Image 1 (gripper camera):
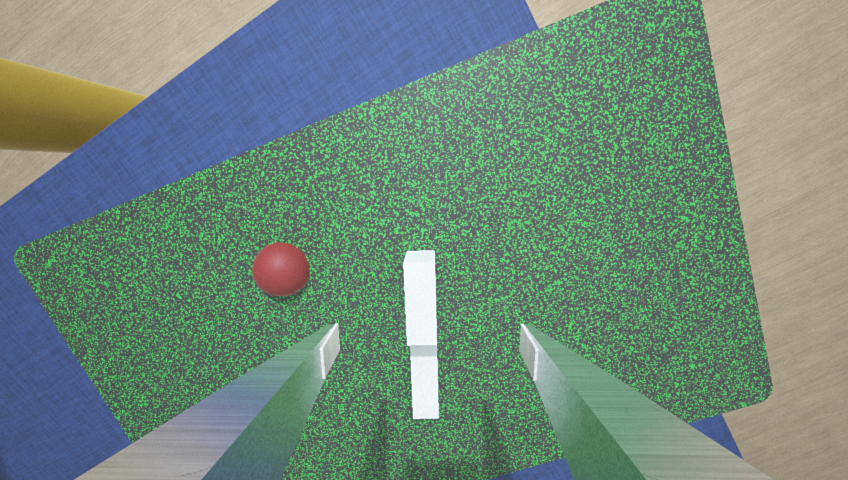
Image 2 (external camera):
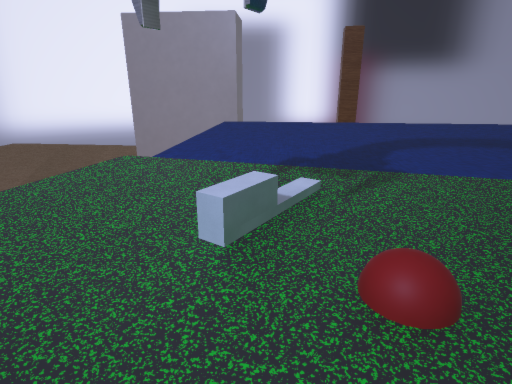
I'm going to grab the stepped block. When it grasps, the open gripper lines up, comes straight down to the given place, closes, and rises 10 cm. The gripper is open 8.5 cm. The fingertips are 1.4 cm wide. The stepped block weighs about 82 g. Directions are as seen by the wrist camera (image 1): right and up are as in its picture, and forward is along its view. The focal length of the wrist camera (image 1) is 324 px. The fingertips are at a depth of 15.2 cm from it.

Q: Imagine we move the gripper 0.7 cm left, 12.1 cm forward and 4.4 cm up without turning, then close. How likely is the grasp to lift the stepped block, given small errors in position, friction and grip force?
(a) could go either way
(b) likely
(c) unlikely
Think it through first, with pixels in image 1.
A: Open fingertips: (368, 241) and (468, 241)
Their height above the table: 1.9 cm
Way in: clear.
Between the pads: nothing. They close 0.6 cm to the side of it.
Answer: c

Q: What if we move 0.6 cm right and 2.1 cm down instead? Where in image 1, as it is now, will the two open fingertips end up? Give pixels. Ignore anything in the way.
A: (350, 381) and (531, 383)

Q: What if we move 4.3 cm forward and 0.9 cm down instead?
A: (357, 330) and (498, 330)

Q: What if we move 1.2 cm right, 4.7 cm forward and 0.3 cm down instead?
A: (378, 318) and (516, 318)
